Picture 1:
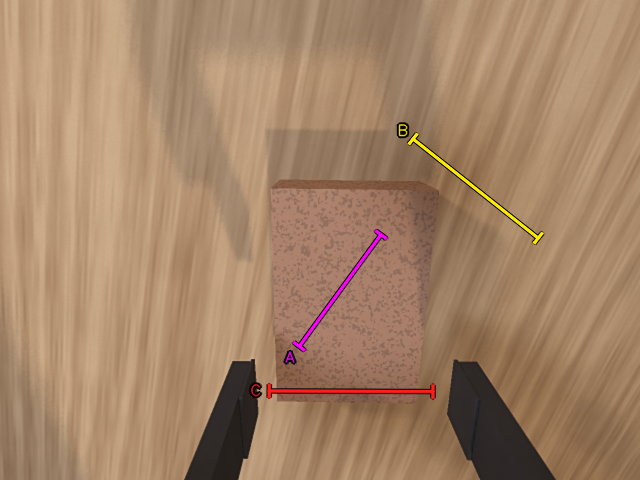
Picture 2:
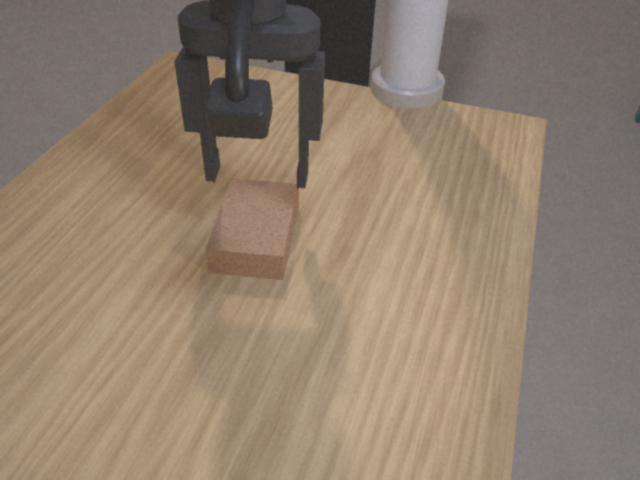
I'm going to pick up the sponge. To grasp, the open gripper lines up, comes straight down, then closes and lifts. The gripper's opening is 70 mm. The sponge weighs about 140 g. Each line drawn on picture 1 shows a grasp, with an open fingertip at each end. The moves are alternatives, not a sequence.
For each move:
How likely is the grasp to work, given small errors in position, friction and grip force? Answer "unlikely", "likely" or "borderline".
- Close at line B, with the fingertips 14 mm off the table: unlikely
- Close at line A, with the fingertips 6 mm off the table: unlikely
